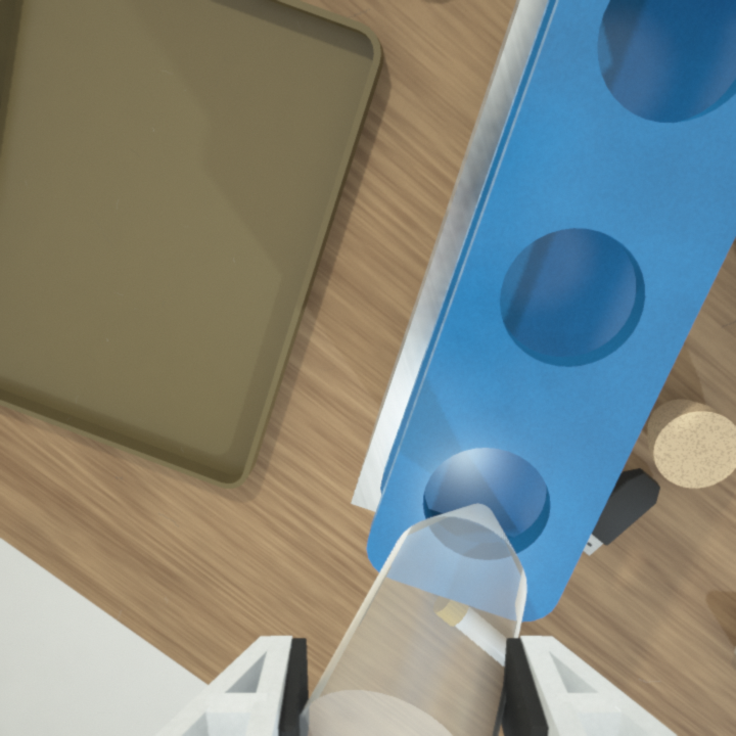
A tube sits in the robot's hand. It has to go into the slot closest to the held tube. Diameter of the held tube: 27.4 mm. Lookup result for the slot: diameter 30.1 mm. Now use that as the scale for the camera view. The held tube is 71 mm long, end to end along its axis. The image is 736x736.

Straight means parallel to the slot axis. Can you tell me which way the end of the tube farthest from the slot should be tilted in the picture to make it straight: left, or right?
Right
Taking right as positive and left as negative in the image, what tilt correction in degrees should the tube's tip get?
-12°
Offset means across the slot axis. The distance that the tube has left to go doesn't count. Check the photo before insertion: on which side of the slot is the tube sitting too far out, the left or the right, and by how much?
The left, 1.7 mm
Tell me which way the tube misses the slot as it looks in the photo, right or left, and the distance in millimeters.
Left, 1.7 millimeters
